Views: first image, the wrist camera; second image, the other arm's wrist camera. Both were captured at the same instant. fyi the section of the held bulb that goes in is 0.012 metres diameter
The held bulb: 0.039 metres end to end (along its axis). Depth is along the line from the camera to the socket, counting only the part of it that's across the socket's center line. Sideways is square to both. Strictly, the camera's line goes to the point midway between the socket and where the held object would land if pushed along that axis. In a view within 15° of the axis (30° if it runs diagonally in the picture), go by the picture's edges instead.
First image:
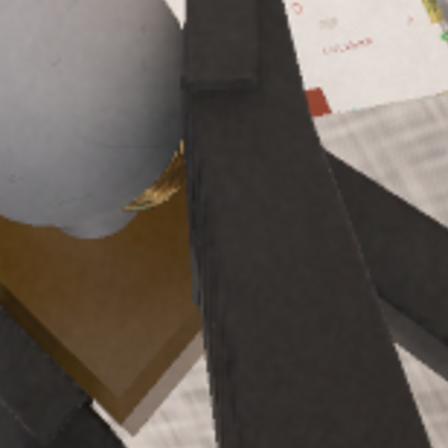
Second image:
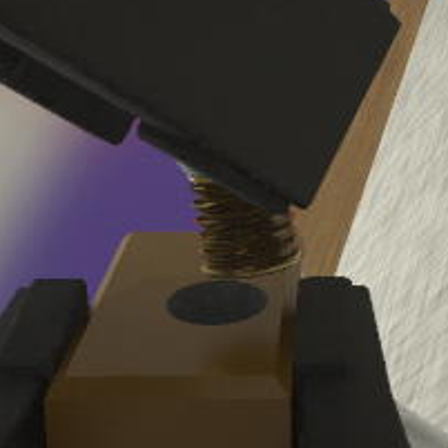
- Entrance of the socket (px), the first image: (93, 181)
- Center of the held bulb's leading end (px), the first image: (141, 157)
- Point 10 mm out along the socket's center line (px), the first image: (82, 159)
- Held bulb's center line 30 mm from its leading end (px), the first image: (48, 75)
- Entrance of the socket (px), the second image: (216, 301)
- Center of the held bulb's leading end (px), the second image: (252, 265)
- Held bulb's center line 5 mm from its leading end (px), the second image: (246, 223)
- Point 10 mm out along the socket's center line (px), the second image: (214, 224)
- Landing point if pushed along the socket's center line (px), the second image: (253, 315)
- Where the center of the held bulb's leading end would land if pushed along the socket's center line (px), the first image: (146, 172)

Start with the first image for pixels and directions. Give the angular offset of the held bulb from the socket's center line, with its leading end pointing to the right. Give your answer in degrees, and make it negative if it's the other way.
10

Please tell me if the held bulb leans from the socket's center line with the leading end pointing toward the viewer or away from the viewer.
Toward

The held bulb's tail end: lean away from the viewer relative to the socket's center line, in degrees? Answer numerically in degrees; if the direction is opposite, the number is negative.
5

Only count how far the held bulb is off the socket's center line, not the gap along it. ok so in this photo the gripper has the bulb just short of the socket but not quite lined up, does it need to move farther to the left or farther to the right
farther to the left
